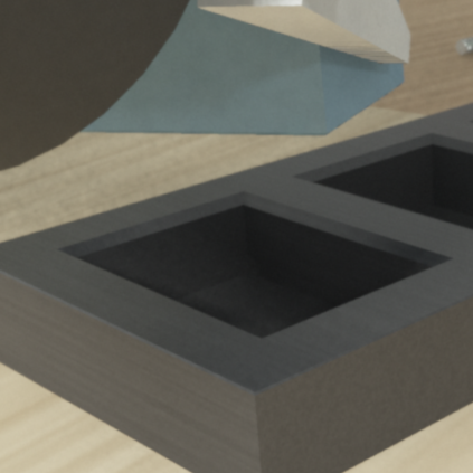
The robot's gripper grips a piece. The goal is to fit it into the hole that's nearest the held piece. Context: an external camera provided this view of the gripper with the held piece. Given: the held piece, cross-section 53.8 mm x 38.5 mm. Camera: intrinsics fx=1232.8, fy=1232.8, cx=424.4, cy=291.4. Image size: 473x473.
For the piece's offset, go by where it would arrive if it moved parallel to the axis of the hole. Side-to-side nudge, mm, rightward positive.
2.8 mm
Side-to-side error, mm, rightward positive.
-2.8 mm
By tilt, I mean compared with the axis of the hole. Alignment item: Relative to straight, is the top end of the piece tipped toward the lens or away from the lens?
The top end is tipped 2° away from the lens.
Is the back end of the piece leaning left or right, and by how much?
Left, 2°
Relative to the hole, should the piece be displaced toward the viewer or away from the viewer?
Away from the viewer
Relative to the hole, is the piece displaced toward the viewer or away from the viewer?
Toward the viewer
